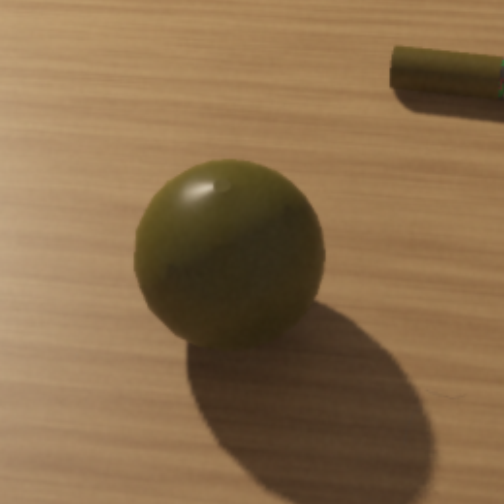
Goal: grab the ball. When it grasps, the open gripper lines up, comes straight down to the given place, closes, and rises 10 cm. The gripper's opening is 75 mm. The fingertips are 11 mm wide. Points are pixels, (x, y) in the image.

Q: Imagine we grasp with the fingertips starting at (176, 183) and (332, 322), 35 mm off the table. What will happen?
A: It's held firmly, and lifts cleanly.
